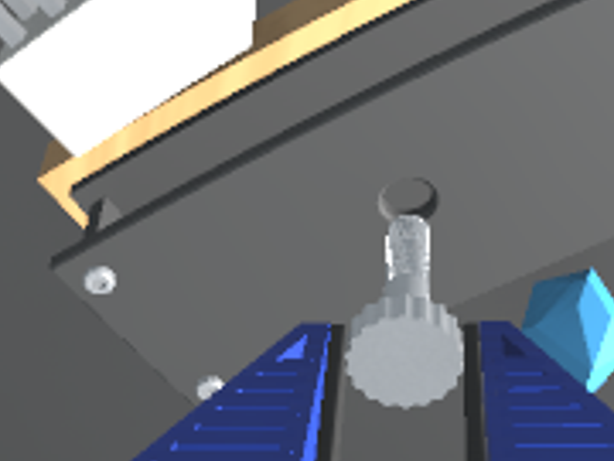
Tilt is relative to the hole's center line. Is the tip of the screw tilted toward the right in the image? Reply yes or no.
yes
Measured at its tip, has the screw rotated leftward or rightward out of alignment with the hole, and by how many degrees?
Rightward, 4.2°
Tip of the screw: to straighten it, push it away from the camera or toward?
Toward
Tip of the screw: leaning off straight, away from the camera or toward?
Away
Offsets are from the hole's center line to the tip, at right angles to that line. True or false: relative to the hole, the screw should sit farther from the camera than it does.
False
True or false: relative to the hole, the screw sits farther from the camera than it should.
True
